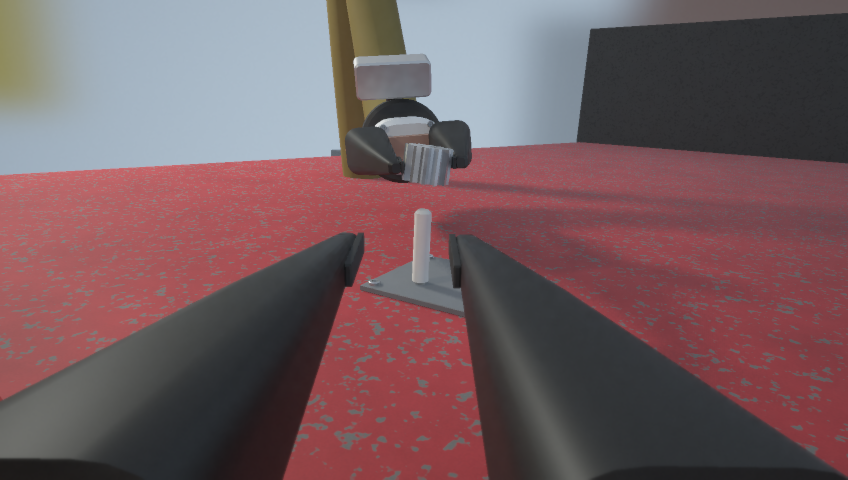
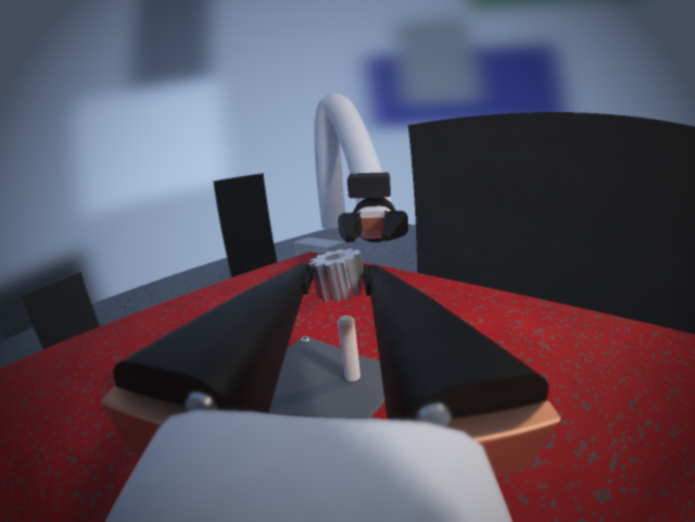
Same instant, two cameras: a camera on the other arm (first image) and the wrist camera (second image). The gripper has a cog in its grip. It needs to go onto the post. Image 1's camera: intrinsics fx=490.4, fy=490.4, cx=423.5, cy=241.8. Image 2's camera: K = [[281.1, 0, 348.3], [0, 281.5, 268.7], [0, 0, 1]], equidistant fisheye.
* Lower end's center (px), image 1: (424, 181)
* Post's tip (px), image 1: (423, 209)
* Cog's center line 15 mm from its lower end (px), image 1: (428, 152)
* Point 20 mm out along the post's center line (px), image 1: (425, 172)
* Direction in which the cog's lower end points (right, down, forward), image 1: [-0.14, 0.96, 0.26]
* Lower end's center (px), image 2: (342, 291)
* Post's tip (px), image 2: (345, 317)
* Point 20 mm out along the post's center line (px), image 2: (340, 282)
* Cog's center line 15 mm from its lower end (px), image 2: (335, 262)
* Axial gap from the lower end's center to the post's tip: 15 mm
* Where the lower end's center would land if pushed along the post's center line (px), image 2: (345, 317)
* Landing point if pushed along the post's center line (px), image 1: (423, 209)
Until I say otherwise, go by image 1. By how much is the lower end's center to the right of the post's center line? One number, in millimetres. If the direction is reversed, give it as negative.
0
